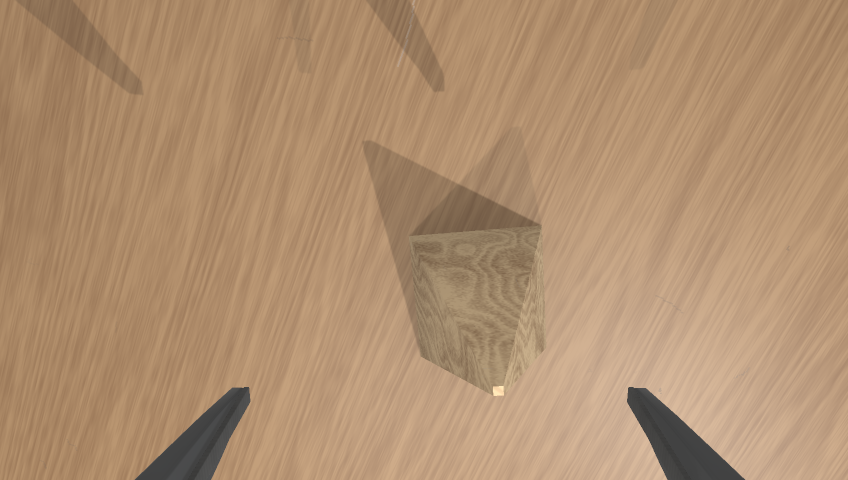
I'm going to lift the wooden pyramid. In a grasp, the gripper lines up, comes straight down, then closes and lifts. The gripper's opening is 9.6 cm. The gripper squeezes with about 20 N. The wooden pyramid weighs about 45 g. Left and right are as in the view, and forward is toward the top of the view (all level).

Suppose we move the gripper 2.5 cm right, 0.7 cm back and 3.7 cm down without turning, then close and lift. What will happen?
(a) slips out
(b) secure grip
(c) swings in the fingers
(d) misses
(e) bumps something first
b

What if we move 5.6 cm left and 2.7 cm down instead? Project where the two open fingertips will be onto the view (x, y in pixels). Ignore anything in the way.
(90, 346) and (409, 346)

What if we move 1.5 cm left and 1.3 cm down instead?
(211, 369) and (559, 369)

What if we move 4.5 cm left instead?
(76, 392) and (449, 392)

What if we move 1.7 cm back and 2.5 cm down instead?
(279, 402) and (596, 402)

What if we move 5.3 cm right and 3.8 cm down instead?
(453, 333) and (760, 332)

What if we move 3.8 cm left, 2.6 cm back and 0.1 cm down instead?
(121, 477) and (475, 478)

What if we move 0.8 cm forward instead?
(249, 365) and (631, 365)

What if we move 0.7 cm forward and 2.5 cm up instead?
(212, 427) and (666, 427)
